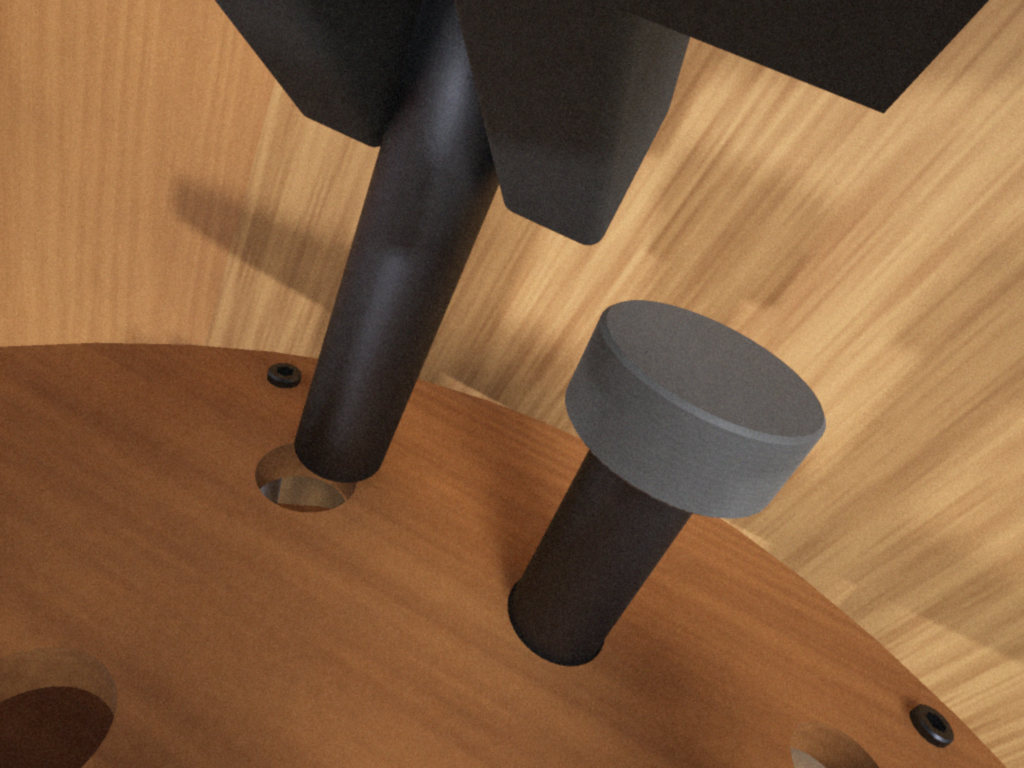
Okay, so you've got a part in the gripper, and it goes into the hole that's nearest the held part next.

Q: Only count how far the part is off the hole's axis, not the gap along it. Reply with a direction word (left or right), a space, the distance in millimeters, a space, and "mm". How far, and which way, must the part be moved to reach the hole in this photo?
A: left 3.6 mm
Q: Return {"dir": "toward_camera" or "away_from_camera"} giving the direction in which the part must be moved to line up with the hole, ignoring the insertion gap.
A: {"dir": "toward_camera"}
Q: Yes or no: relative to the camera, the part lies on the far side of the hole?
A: Yes
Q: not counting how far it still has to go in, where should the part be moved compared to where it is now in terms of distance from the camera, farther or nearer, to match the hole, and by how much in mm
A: nearer, 4.1 mm
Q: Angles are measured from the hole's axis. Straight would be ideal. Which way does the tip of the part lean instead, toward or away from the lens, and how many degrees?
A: Away from the lens, 3.4°
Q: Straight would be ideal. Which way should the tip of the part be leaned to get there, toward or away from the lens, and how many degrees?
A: Toward the lens, 3.4°
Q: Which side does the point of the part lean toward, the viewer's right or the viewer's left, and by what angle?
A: The viewer's left, 4.2°
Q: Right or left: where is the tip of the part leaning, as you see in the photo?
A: left
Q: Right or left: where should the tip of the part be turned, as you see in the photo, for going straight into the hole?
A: right
